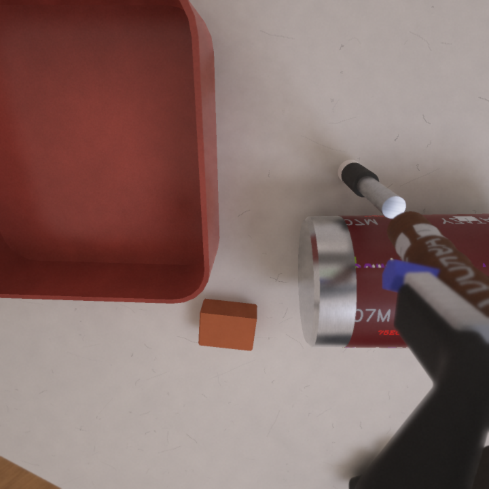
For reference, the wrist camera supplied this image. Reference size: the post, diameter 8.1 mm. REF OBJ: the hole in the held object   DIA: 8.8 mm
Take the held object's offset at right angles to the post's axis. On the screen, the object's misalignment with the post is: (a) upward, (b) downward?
(b) downward
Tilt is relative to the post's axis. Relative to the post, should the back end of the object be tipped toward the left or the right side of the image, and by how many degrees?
Toward the right side, 7 degrees
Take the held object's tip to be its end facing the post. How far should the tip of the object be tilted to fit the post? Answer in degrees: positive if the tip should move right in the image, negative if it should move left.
-7°
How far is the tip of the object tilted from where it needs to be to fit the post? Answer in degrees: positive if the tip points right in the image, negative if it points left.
+7°
